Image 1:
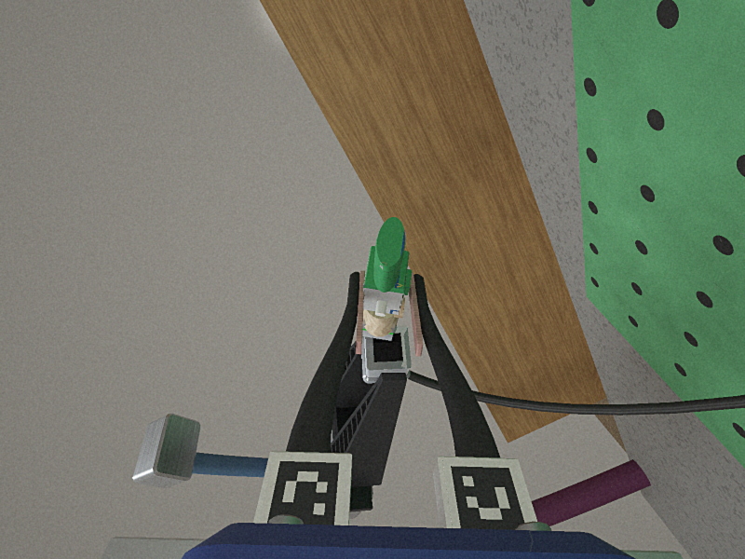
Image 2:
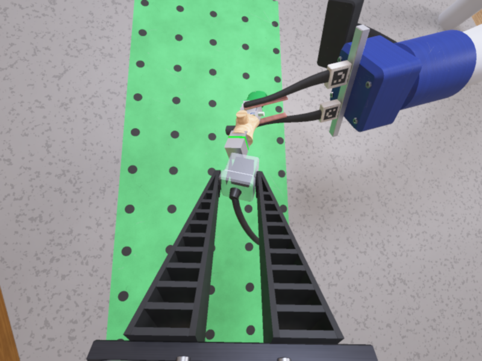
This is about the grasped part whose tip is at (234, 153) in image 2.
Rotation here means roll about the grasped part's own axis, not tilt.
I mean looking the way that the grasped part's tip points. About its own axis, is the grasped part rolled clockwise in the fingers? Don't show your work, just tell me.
Yes
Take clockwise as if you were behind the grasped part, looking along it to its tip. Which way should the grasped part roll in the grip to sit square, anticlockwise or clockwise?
Anticlockwise
